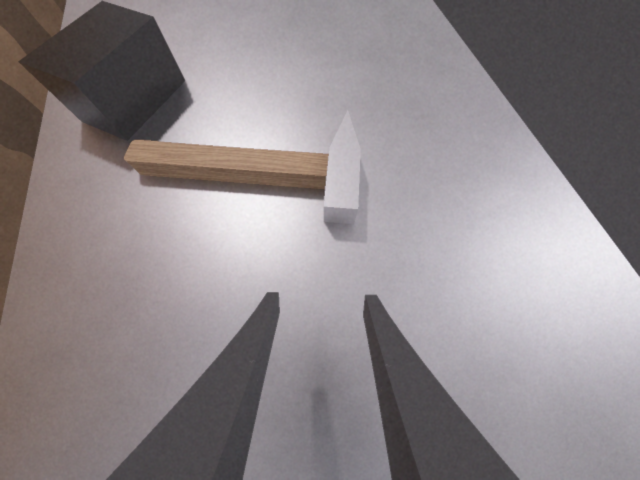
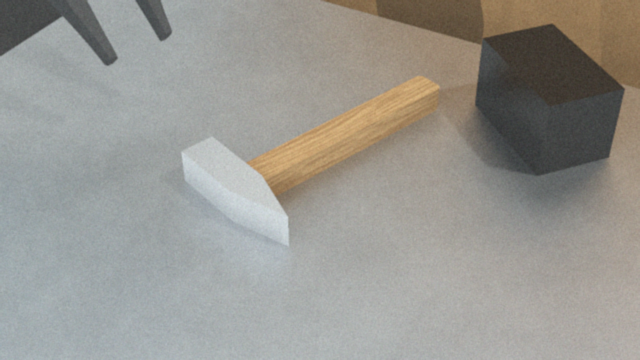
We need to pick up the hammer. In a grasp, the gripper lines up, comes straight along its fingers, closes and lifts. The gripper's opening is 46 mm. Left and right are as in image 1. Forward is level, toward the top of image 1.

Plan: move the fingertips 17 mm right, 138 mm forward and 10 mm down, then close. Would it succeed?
No.

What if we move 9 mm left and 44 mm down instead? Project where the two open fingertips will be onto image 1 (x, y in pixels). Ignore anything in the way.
(275, 312) and (341, 314)

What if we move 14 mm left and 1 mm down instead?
(254, 302) and (338, 304)

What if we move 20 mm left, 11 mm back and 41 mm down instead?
(257, 328) and (325, 330)

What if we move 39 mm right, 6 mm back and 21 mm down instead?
(348, 317) and (423, 319)
